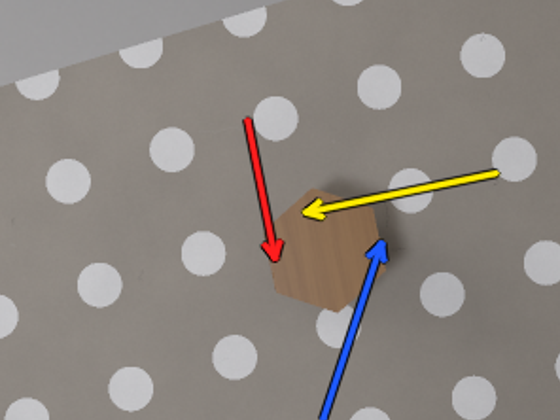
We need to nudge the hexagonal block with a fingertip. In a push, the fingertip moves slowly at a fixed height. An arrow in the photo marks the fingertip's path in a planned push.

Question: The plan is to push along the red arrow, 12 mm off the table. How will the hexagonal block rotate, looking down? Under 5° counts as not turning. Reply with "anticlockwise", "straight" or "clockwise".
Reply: anticlockwise
